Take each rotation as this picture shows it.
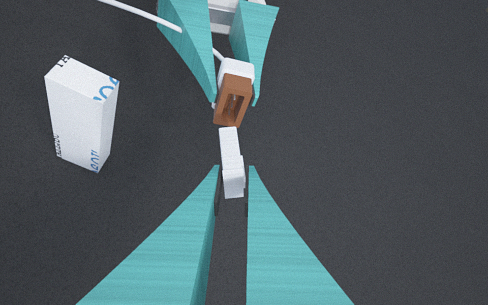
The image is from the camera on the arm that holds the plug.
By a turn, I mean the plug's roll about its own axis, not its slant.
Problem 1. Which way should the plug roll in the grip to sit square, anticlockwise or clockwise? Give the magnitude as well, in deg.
0 degrees
